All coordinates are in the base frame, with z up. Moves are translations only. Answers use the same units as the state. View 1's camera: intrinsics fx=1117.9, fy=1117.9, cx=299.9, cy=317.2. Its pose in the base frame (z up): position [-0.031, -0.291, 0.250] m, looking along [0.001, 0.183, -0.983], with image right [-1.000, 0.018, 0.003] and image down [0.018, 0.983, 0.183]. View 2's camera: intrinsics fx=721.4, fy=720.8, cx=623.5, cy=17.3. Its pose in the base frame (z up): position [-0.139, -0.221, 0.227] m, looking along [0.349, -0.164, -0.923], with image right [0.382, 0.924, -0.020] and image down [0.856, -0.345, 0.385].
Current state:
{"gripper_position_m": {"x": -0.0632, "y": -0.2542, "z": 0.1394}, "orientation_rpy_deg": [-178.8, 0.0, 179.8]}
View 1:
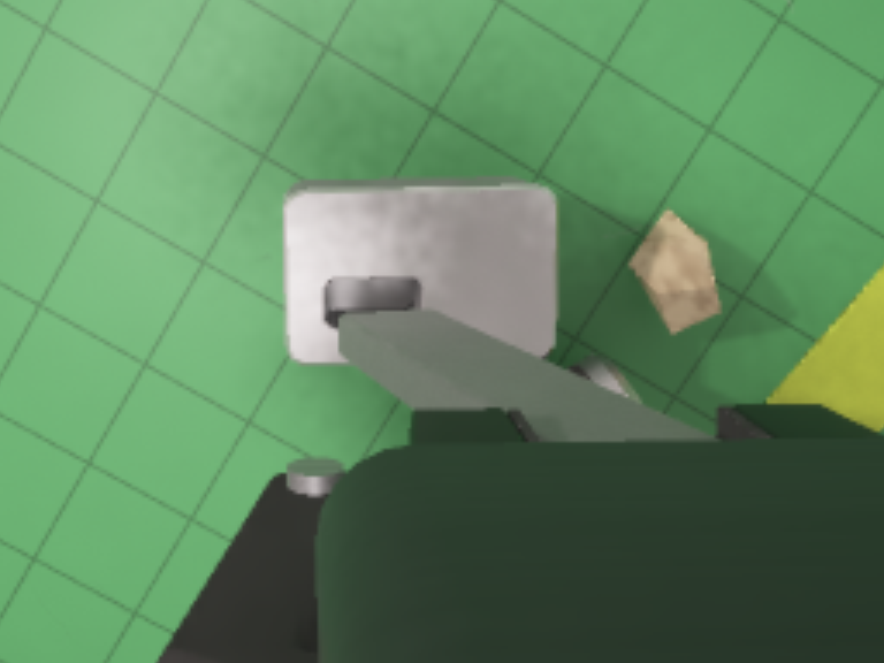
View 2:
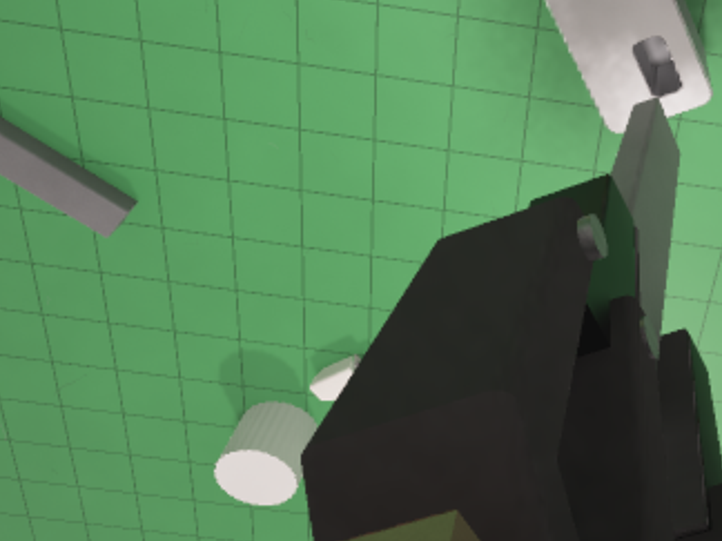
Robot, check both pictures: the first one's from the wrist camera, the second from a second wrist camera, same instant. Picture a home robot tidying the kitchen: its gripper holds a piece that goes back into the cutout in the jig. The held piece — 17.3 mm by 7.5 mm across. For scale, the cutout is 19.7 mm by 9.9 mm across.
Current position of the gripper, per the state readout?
{"x": -0.0632, "y": -0.2542, "z": 0.1394}
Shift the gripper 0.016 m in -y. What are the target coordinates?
{"x": -0.0632, "y": -0.2702, "z": 0.1394}
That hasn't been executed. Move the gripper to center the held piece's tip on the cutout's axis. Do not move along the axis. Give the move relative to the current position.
{"x": 0.0000, "y": 0.0012, "z": 0.0000}
